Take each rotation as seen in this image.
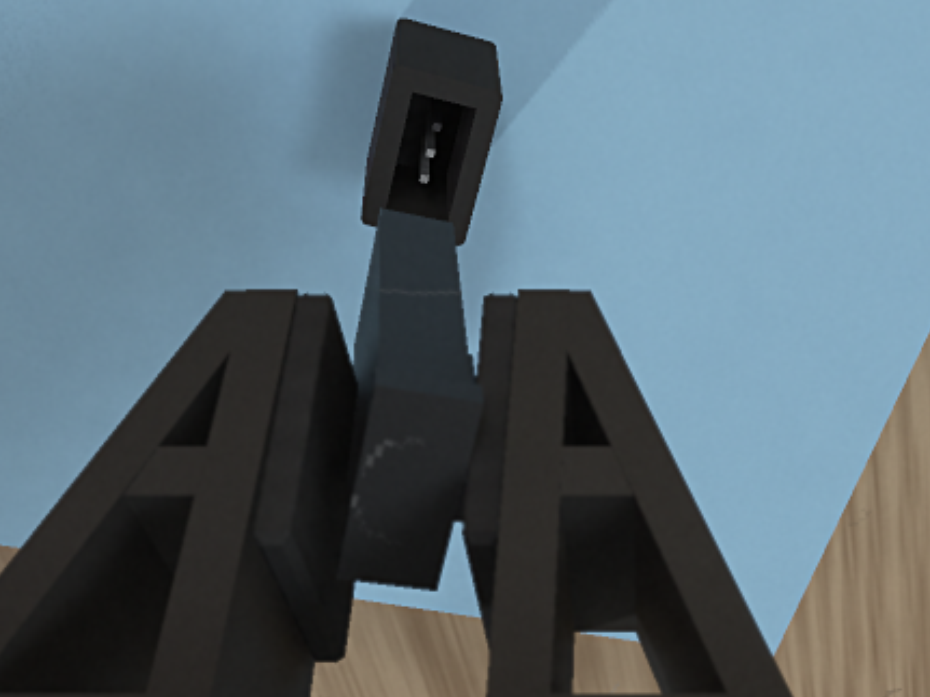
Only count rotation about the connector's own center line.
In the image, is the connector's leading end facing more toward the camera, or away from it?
Away
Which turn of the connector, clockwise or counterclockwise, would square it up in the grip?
Counterclockwise
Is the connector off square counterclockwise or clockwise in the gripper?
Clockwise
